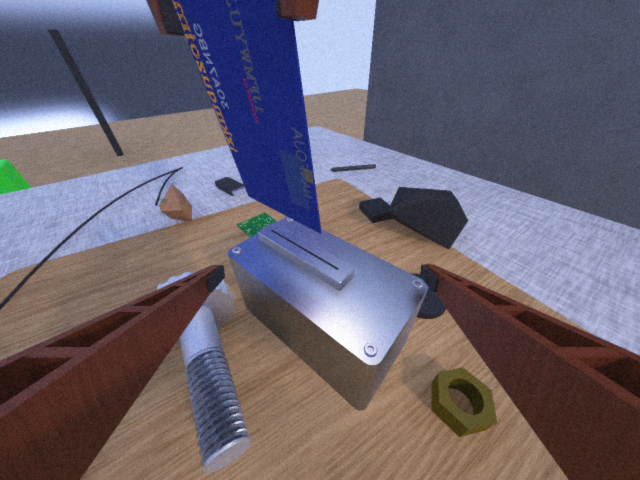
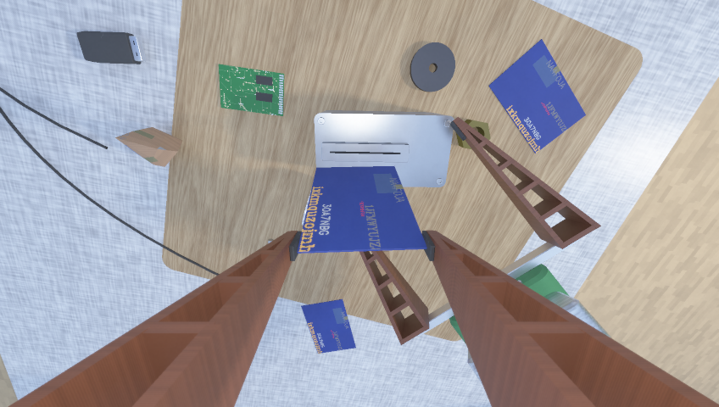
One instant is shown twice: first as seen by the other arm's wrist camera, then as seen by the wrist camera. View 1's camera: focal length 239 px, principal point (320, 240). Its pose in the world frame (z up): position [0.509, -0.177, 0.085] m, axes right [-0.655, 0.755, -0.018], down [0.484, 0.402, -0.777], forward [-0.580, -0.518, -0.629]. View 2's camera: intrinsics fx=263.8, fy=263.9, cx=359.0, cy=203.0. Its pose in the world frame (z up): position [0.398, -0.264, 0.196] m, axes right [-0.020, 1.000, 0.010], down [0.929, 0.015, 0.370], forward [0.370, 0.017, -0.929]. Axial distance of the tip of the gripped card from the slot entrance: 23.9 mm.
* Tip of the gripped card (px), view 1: (281, 213)
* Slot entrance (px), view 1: (301, 247)
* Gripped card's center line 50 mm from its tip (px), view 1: (252, 112)
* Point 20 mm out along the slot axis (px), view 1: (299, 219)
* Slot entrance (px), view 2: (365, 152)
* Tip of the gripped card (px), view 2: (355, 167)
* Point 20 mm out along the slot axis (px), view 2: (366, 158)
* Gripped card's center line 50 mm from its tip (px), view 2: (358, 205)
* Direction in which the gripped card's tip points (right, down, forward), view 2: [-0.05, -0.52, 0.85]
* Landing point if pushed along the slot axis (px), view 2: (355, 159)
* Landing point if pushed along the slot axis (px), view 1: (286, 247)

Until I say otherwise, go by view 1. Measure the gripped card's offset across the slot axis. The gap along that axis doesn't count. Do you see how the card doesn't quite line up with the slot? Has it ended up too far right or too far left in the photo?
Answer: It's ended up too far left.

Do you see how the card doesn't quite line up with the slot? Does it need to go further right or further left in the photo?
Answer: It needs to go further right.

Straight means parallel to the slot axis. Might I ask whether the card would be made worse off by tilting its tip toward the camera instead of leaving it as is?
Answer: No

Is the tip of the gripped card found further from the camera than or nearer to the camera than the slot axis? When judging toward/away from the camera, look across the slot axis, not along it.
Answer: Further

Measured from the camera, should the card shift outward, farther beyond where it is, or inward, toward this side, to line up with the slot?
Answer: Inward

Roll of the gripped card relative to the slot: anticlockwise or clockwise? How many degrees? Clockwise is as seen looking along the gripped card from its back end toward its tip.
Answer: Anticlockwise, 1°

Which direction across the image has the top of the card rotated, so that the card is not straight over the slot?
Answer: Left

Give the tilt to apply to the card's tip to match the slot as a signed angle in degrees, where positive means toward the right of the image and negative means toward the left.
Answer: -6°
